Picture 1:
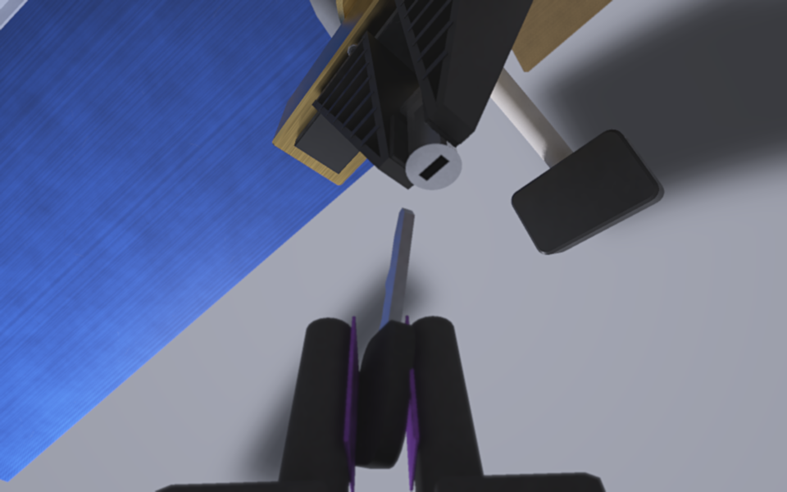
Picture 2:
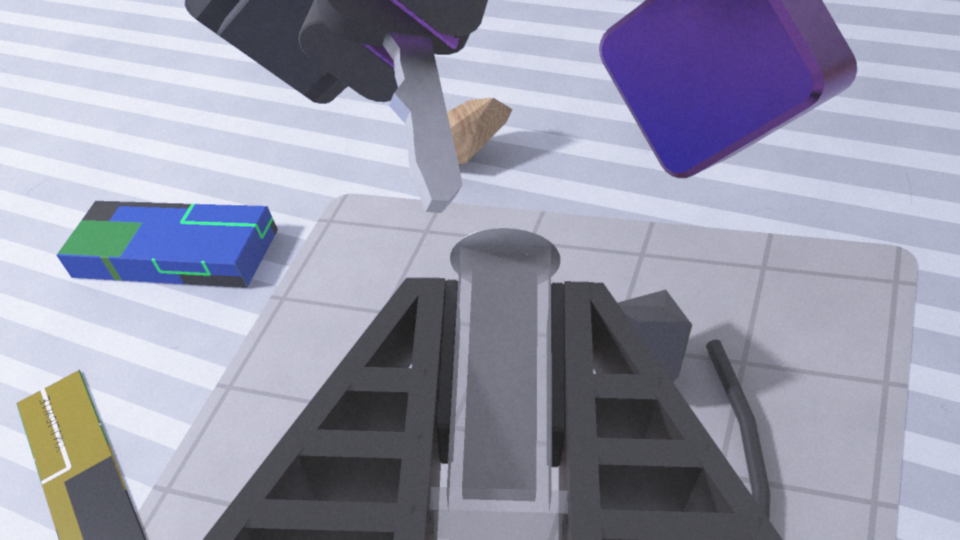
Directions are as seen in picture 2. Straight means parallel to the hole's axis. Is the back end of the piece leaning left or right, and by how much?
Left, 12°
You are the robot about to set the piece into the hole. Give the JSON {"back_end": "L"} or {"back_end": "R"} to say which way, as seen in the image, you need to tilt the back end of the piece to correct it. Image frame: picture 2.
{"back_end": "R"}
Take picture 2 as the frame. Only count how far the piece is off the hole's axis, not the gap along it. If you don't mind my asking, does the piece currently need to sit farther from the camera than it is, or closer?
closer
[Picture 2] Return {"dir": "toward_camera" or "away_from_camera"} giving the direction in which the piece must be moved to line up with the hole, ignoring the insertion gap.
{"dir": "toward_camera"}
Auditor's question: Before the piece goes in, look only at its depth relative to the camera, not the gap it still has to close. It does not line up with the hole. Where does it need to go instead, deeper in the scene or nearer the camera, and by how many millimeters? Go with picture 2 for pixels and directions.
Nearer the camera, 2 mm
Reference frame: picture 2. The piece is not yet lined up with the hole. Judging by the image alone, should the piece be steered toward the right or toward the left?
Toward the right
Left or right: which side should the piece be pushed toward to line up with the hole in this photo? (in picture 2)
right
